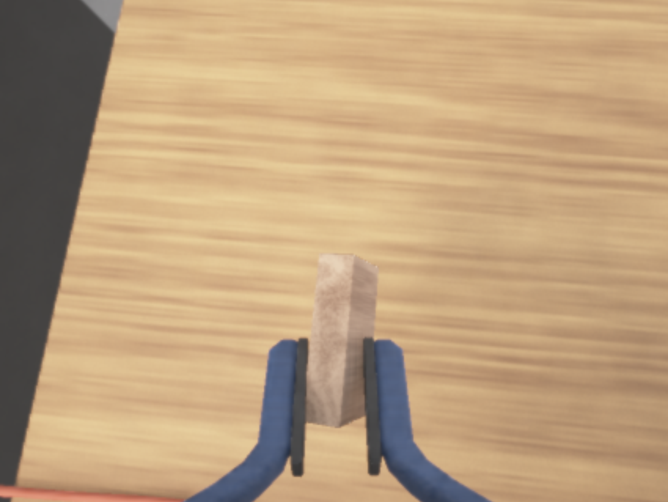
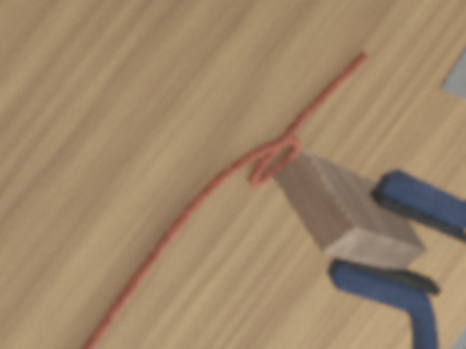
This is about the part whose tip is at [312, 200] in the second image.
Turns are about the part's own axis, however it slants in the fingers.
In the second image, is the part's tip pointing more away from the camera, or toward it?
toward
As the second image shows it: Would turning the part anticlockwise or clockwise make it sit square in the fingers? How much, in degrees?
21° anticlockwise
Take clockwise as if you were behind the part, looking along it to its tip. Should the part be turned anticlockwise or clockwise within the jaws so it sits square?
clockwise
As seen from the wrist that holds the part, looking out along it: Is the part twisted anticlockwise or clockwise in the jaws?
anticlockwise
